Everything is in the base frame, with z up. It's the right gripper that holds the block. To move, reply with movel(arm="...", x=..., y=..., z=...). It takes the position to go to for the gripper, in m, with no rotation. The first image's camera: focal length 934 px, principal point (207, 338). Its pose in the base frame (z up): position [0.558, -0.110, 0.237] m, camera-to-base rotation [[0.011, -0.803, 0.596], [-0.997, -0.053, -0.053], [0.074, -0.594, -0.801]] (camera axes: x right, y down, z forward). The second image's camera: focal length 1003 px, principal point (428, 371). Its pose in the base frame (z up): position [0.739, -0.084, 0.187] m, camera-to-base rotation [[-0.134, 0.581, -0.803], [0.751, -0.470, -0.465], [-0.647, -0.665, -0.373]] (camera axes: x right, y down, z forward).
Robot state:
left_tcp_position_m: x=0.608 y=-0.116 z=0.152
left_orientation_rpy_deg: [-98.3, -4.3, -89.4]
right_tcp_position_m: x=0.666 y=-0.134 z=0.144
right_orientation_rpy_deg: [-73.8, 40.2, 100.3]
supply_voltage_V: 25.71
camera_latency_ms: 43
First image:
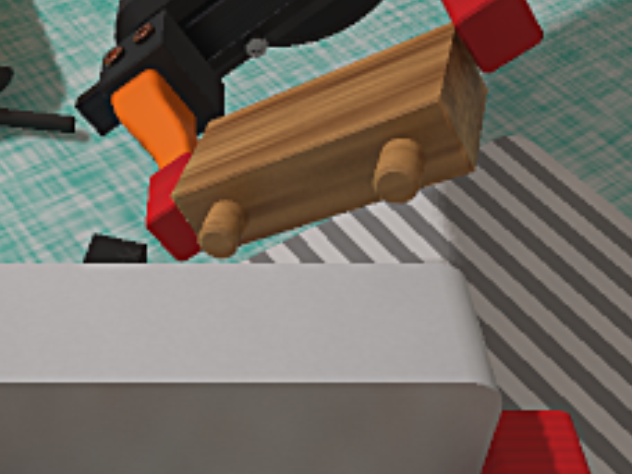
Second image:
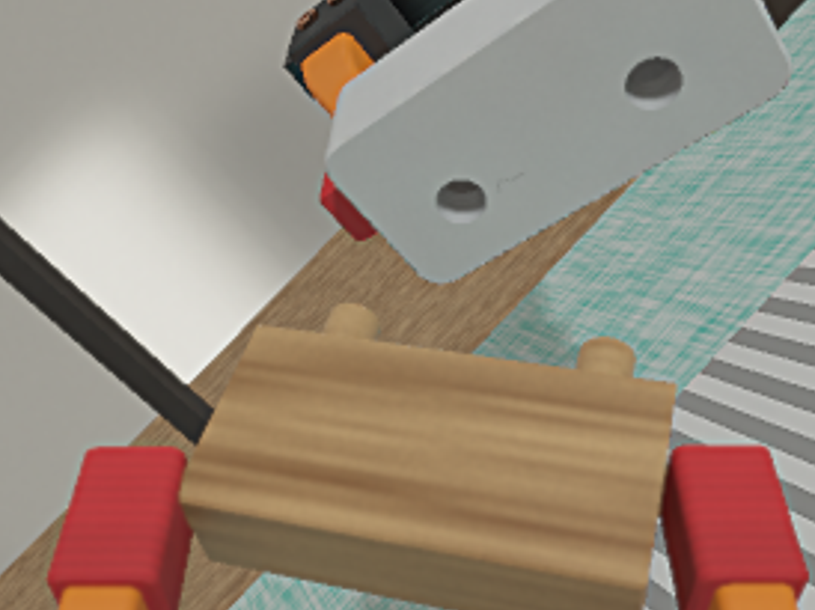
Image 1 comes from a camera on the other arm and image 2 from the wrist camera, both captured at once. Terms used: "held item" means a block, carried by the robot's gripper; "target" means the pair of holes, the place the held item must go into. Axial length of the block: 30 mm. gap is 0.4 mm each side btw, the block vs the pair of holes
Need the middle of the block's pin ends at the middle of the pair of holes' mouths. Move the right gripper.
movel(arm="right", x=0.638, y=-0.122, z=0.148)
